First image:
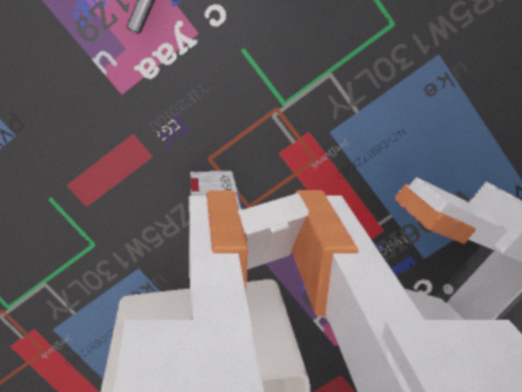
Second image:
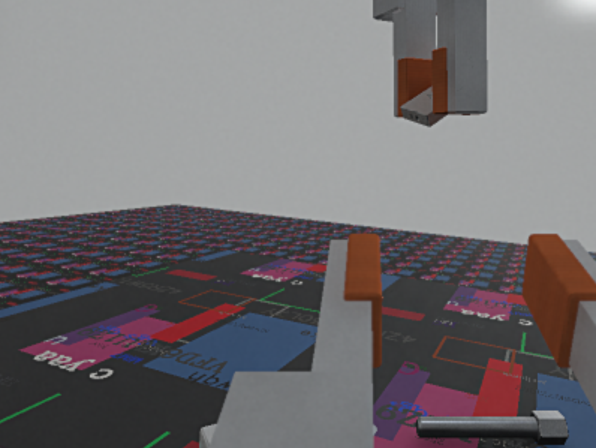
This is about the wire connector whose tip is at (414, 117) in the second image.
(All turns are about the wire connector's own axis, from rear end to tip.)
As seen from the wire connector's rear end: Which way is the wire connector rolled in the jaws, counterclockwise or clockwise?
Counterclockwise
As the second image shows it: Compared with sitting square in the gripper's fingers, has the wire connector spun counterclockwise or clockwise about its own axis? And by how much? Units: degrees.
Clockwise, 18°
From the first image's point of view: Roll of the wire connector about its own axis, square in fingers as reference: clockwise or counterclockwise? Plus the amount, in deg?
Counterclockwise, 18°
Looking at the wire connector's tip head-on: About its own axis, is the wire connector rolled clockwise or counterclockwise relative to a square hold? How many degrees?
Clockwise, 18°
